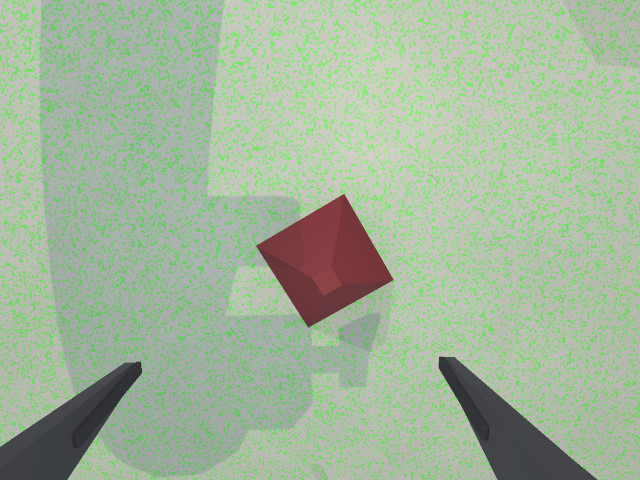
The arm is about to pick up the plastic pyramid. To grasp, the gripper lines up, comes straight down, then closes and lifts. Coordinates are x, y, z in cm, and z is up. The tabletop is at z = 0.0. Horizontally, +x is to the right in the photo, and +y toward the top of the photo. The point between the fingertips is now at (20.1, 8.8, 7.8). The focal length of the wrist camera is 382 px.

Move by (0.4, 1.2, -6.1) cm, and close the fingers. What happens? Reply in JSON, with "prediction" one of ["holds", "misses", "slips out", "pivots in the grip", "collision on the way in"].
{"prediction": "slips out"}

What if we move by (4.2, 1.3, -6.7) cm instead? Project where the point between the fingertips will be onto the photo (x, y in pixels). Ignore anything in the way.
(379, 275)

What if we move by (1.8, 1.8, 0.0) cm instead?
(343, 314)

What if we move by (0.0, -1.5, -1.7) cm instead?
(293, 377)

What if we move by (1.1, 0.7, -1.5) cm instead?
(320, 326)

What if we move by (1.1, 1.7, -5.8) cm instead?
(320, 271)

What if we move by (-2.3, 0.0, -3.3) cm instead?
(243, 325)
